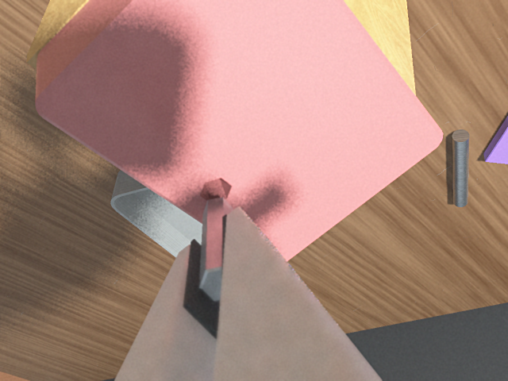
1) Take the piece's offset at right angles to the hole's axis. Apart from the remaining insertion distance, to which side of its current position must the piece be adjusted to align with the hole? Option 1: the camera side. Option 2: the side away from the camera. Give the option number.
1
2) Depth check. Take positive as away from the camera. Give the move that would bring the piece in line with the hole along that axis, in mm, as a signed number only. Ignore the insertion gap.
-4
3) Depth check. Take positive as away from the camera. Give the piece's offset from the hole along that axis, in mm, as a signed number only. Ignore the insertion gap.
+4
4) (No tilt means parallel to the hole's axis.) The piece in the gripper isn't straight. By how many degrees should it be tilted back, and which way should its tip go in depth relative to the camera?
26°, tip toward the camera
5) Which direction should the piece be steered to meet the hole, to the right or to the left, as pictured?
It should be steered to the right.
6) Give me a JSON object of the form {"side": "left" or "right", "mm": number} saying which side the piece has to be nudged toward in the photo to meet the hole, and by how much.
{"side": "right", "mm": 1}
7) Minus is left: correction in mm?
1 mm
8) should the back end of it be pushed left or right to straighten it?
right
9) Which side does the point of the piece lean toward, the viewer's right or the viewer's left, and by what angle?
The viewer's right, 5°
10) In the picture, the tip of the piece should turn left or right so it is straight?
left
